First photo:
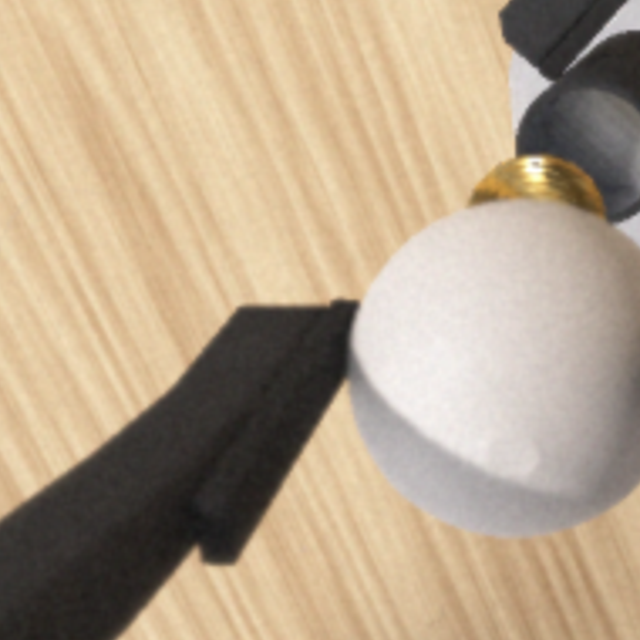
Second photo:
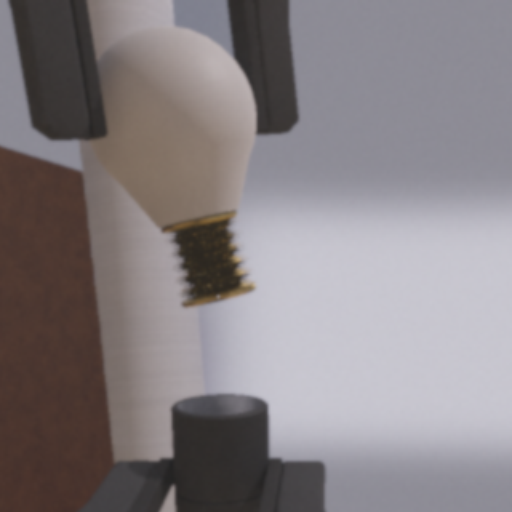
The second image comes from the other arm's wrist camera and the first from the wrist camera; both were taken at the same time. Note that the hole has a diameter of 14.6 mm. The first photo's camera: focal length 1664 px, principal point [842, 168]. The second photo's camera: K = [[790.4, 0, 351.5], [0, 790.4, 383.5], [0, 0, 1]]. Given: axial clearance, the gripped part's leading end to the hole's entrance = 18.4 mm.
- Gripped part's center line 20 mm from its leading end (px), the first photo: [527, 306]

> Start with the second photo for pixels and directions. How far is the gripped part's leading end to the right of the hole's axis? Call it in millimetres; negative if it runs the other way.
0
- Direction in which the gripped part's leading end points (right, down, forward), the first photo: [-0.13, -0.39, 0.91]
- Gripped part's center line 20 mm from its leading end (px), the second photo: [189, 183]
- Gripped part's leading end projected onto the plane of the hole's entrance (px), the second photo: [222, 400]
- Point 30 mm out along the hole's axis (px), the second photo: [215, 231]
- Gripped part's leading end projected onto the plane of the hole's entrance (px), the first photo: [574, 171]

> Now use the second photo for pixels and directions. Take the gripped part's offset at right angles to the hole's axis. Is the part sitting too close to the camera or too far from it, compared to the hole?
Too far
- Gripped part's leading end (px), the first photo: [537, 214]
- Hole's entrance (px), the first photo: [590, 153]
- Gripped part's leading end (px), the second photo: [219, 298]
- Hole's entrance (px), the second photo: [220, 404]

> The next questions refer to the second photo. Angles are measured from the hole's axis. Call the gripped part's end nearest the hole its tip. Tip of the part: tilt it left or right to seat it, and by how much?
Left by 13°

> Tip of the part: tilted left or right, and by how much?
Right by 13°

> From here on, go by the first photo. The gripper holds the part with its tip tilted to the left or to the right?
The tip is tilted to the left.

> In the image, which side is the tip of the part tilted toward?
Left

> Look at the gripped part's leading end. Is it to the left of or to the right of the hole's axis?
Left
